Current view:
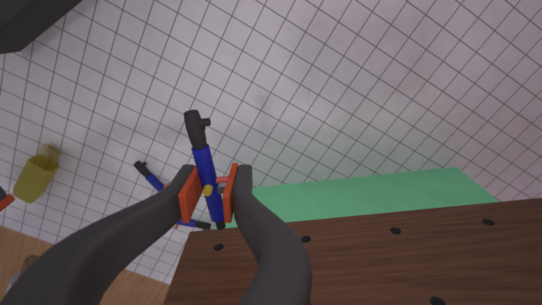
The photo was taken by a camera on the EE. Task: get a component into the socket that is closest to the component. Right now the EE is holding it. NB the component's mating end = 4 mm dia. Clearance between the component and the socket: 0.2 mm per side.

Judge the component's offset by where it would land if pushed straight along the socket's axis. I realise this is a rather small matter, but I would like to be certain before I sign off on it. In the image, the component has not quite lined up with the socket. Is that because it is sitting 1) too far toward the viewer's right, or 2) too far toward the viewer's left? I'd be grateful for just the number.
1
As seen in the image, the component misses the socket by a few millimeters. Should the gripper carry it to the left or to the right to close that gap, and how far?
To the left, 3.3 mm
